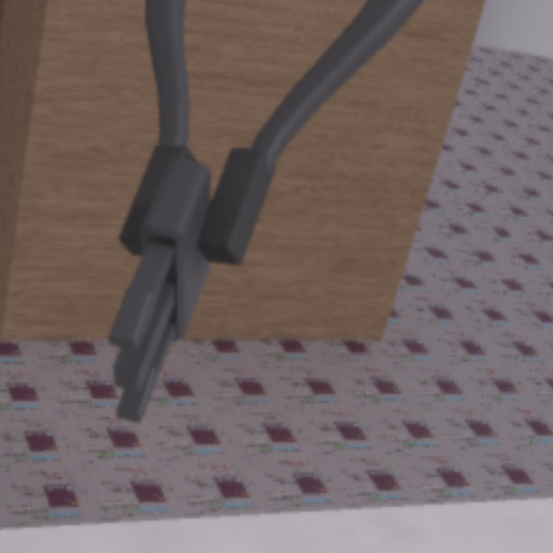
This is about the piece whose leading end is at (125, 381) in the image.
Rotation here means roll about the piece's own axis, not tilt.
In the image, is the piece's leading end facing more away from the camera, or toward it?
Toward
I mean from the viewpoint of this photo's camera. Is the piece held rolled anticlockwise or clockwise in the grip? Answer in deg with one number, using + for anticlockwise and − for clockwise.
-20
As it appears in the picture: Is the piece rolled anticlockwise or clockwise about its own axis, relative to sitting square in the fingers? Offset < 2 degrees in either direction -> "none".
Clockwise
